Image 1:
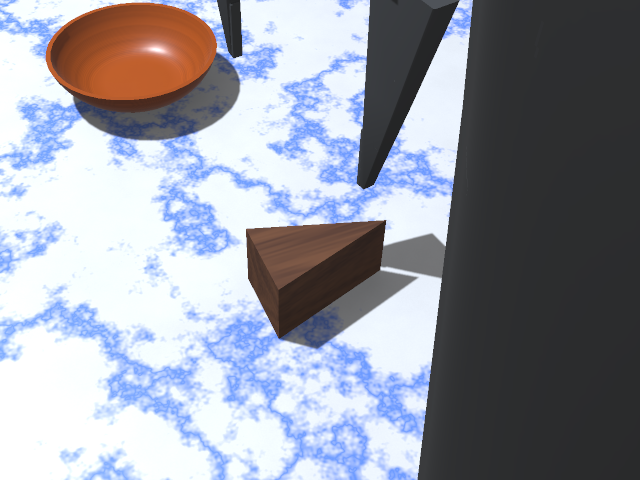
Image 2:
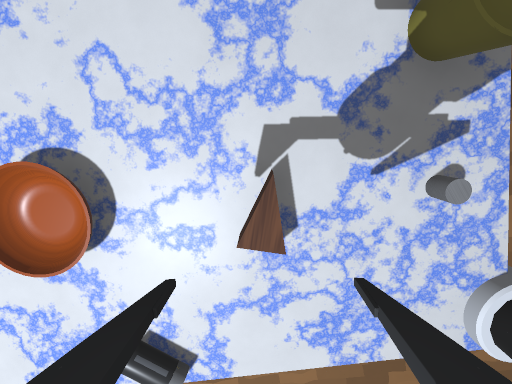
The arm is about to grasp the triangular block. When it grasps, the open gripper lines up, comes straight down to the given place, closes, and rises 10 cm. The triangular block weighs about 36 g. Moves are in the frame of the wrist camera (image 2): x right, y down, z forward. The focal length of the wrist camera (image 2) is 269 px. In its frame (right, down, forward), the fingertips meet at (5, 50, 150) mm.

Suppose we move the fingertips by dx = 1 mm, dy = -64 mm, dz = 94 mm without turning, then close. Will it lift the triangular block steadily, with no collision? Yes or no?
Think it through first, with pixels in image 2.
Open fingertips: (207, 177) and (316, 176)
Their height above the table: 20 mm
Way in: clear.
The fingers overlap it by 20 mm from their tips.
Width at the pads: 4 mm
Once gripped, the pads press on it about 20° from head-on.
Weight: about 36 g
Center of mass: (264, 219), 41 mm horizontally from the middle of where it's gripped
The pads can hold that.
Answer: Yes
